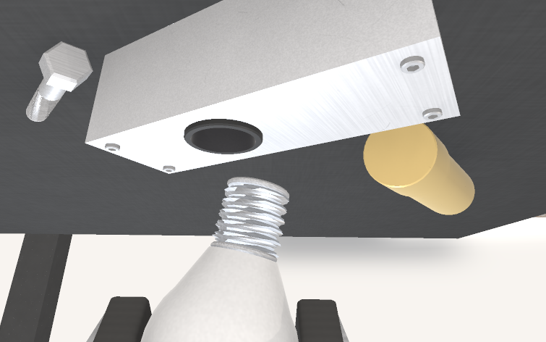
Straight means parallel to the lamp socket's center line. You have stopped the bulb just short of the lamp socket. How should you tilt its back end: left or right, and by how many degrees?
Right, 12°
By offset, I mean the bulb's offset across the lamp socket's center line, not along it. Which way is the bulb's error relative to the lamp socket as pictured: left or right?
Right
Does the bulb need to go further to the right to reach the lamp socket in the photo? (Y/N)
N
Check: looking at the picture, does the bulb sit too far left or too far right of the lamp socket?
Too far right
